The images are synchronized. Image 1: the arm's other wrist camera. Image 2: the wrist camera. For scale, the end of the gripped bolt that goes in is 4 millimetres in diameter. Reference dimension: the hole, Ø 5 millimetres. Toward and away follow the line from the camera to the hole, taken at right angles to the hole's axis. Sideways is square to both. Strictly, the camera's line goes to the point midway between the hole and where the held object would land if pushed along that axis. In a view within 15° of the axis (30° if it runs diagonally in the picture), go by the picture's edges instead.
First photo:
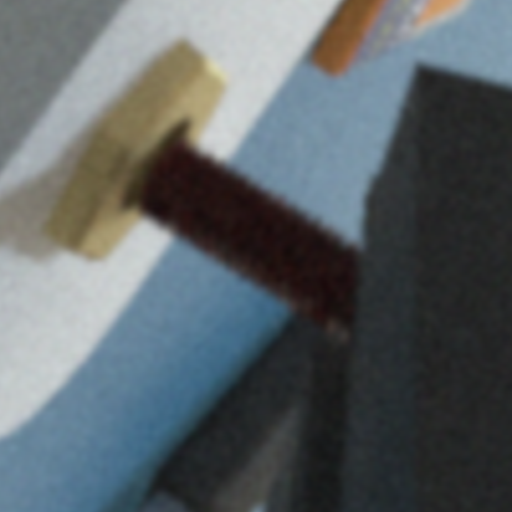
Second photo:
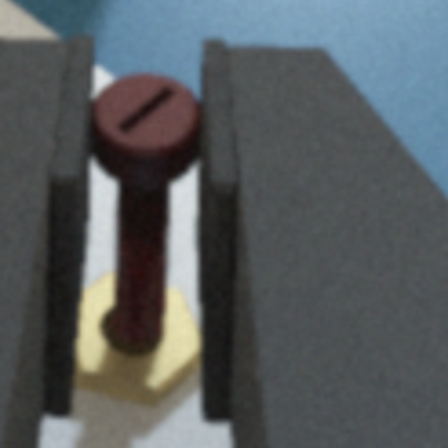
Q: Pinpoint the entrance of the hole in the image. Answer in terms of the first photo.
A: (156, 165)
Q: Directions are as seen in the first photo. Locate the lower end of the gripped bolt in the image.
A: (161, 175)
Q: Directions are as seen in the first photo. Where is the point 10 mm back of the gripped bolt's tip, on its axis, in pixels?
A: (349, 291)
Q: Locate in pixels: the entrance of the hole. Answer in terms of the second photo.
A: (132, 328)
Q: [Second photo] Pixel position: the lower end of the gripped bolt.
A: (139, 324)
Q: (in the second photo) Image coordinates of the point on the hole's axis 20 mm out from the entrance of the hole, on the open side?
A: (172, 139)
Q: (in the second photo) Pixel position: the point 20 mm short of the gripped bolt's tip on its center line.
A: (145, 135)
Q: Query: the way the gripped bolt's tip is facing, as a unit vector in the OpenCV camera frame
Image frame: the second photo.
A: [-0.02, 0.82, 0.58]
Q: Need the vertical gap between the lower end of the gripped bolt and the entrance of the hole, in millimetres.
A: 0.4 mm
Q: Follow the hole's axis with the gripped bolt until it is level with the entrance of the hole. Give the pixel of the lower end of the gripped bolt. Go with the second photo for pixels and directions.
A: (138, 327)
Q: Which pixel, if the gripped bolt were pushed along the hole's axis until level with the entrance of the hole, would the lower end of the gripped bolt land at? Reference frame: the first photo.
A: (155, 170)
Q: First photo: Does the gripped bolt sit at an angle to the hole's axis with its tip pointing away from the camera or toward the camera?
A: away
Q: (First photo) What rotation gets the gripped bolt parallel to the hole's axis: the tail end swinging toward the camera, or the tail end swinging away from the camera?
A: away
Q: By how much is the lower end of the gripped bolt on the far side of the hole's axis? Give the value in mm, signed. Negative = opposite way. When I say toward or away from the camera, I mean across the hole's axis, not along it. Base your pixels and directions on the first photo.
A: 0.5
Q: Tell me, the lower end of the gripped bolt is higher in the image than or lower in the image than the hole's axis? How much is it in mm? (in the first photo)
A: lower, 0.2 mm
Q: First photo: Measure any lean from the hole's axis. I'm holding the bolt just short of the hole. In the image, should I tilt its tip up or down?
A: Up
